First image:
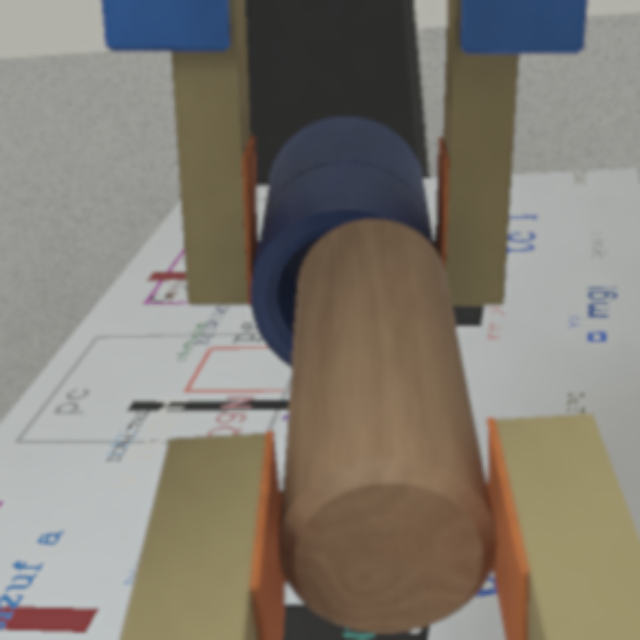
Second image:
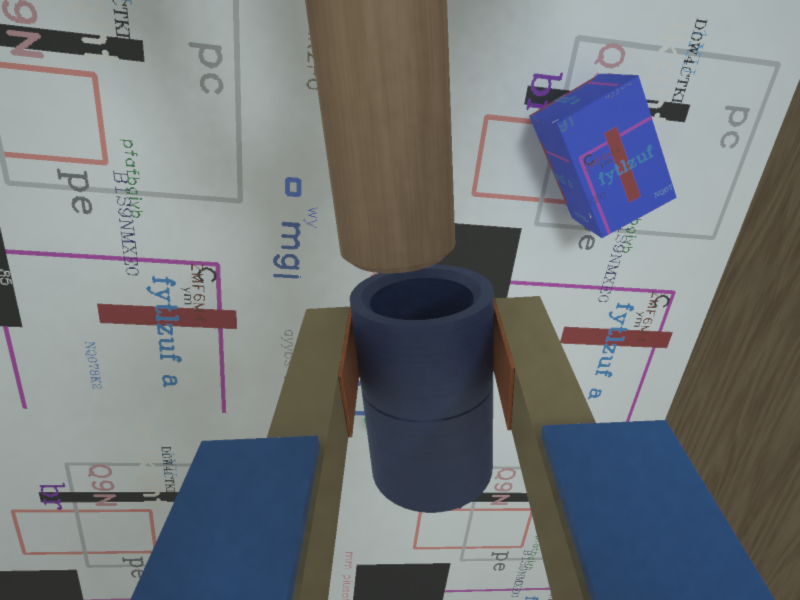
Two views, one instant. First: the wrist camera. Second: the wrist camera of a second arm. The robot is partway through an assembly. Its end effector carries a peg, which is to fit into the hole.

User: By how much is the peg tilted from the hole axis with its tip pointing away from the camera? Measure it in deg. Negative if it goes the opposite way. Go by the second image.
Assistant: 0
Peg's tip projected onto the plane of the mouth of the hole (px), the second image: (402, 310)

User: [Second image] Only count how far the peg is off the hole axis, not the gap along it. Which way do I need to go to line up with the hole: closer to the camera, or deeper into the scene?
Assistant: Deeper into the scene.

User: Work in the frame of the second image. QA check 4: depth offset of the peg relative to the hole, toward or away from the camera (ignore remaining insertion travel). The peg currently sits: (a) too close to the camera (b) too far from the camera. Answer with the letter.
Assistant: a
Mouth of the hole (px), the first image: (346, 300)
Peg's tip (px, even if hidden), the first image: (372, 284)
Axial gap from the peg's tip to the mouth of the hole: 14.5 mm
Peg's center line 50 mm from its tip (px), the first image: (381, 435)
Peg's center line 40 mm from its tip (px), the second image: (381, 60)
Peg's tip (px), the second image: (398, 254)
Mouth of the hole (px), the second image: (420, 291)
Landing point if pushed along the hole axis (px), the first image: (370, 252)
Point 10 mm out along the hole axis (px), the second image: (418, 255)
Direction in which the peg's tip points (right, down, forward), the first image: [-0.03, -0.50, 0.86]

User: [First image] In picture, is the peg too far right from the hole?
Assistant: Yes

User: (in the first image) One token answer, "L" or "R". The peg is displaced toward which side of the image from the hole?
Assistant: R
